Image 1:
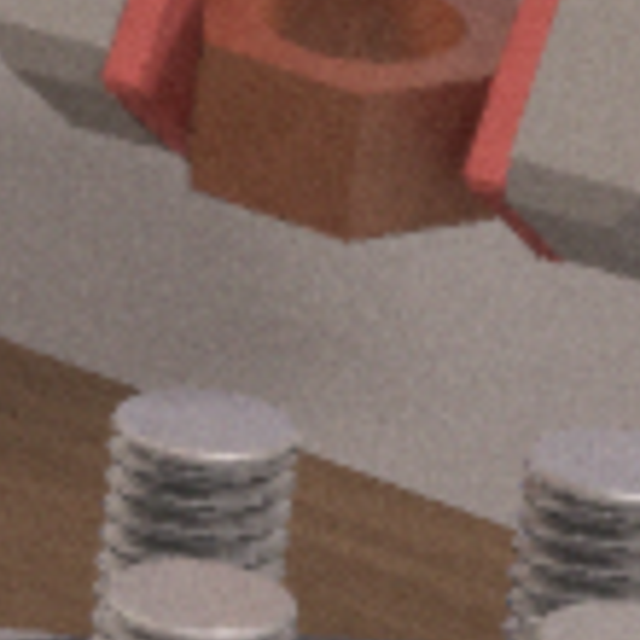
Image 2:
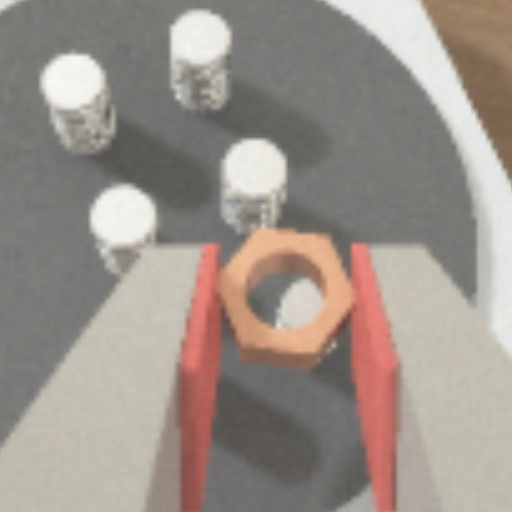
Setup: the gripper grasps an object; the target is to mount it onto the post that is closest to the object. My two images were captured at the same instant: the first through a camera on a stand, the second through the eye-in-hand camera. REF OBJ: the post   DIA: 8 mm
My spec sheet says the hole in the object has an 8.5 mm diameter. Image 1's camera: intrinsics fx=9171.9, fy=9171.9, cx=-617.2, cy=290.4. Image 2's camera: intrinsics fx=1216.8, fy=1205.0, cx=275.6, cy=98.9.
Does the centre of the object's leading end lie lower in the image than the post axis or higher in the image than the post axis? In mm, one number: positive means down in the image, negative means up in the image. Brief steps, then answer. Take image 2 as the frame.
Leading end at (285, 308), post at (314, 309)
Gap along the axis ≈ 11.4 mm
Pushed straight on, it lands at (280, 328)
Its miss has a component of 19.8 px down in the image
Scale that way ≈ 8.42 px/mm
Offset = 19.8 / 8.42 = 2.4 mm
Final answer: 2.4
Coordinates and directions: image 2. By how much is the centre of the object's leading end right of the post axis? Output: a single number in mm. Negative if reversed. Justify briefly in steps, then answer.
Leading end at (285, 308), post at (314, 309)
Gap along the axis ≈ 11.4 mm
Pushed straight on, it lands at (280, 328)
Its miss has a component of 33.6 px left
Scale that way ≈ 8.52 px/mm
Offset = 33.6 / 8.52 = 3.9 mm
Final answer: -3.9
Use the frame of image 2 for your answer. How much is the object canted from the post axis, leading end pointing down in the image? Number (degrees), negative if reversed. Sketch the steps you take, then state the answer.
Leading end at (285, 308)
10 mm back along its center line: (285, 279)
If it were straight, that would be at (289, 288)
The difference has a component of 9.0 px up in the image
At about 9.7 px/mm, that's 9.0 / 9.7 = 0.9 mm
Its tail end leans asin(0.9 / 10) = 5° that way, so its leading end points down in the image
Final answer: 5
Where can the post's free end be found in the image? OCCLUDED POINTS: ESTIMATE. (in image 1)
(206, 420)
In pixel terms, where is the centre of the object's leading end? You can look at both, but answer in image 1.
(344, 168)
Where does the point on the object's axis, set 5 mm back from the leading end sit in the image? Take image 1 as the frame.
(357, 58)
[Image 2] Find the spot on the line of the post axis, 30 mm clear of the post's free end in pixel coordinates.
(335, 244)
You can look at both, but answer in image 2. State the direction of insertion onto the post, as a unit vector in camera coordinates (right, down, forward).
[-0.04, 0.37, 0.93]
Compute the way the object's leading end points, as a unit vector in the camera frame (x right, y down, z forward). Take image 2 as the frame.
[0.00, 0.45, 0.89]
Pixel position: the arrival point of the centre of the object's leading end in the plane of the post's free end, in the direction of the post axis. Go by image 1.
(316, 424)
